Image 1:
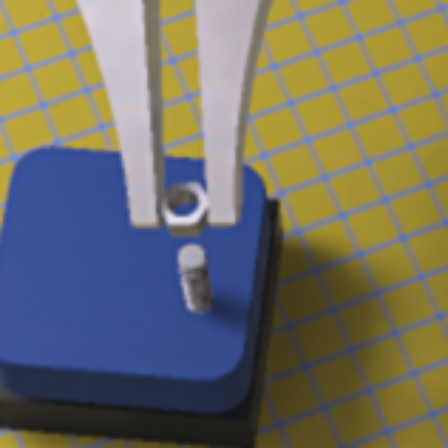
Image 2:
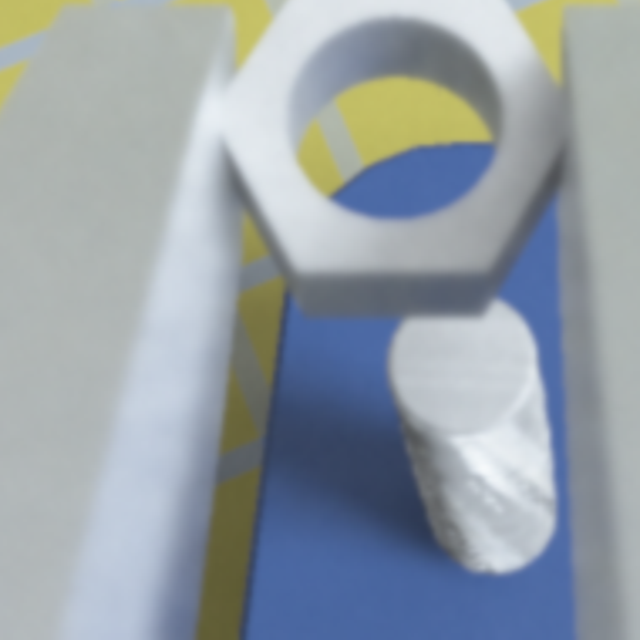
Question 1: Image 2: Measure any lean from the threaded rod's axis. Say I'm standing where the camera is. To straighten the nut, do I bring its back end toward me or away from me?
Away
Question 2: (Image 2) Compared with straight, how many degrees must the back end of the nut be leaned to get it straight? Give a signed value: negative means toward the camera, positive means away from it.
+5°
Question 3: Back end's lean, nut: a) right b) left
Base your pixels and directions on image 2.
a
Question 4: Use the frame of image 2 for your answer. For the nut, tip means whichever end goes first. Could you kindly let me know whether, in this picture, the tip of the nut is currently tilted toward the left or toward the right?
The tip is tilted toward the left.
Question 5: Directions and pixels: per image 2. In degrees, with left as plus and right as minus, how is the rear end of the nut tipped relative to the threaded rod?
-4°
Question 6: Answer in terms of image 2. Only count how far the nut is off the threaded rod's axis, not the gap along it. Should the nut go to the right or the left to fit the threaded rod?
It should go to the right.
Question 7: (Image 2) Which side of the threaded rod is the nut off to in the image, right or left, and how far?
Left, 1.0 mm
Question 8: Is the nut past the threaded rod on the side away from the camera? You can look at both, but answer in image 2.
Yes
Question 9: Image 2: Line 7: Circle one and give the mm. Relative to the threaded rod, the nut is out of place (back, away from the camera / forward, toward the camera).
Back, away from the camera, 0.6 mm
